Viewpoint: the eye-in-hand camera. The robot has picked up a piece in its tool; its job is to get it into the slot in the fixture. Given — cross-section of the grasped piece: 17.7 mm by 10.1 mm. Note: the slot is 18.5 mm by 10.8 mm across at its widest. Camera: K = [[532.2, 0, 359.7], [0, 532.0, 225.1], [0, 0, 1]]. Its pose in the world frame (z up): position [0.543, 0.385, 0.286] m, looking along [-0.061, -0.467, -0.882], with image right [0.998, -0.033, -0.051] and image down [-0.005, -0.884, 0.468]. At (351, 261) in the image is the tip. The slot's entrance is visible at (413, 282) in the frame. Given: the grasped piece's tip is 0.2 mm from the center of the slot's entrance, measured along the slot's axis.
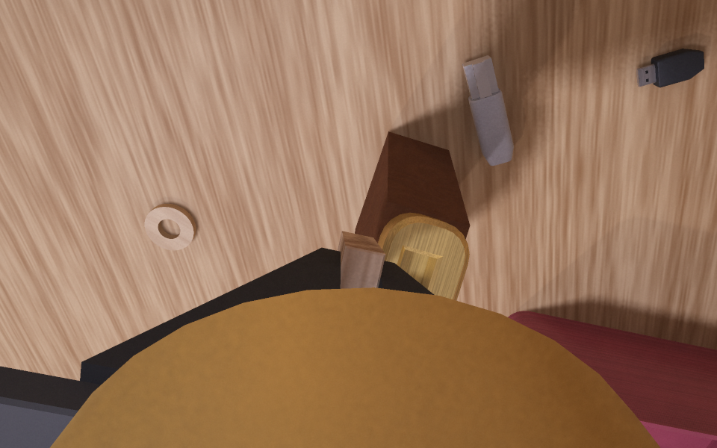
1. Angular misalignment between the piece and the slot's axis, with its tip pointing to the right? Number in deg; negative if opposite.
+0.5

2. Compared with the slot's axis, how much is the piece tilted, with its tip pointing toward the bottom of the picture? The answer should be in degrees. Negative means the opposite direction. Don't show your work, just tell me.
+0.4

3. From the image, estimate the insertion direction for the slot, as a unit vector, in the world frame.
[-0.13, -0.38, -0.92]

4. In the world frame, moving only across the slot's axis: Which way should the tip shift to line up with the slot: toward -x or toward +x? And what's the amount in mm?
+x, 19 mm

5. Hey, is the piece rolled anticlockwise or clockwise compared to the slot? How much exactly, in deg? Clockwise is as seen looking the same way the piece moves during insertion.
Anticlockwise, 4.1°

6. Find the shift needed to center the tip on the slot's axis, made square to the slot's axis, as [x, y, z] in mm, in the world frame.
[19.4, -7.6, 0.4]

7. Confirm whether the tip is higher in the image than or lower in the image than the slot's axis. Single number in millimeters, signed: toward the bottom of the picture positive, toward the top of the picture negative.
-7

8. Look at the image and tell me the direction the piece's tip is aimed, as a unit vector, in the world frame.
[-0.12, -0.38, -0.92]

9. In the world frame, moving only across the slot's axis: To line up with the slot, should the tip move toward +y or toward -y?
-y

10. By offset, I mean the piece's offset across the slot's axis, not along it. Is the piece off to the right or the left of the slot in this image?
The left

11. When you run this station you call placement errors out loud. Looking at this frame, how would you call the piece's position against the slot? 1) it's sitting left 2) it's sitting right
1

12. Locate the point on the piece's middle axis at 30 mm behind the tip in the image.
(356, 280)

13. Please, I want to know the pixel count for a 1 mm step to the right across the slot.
3.1

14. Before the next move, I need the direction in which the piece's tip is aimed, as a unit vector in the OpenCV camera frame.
[-0.06, -0.09, 0.99]

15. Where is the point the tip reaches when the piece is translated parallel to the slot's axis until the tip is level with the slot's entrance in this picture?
(351, 261)
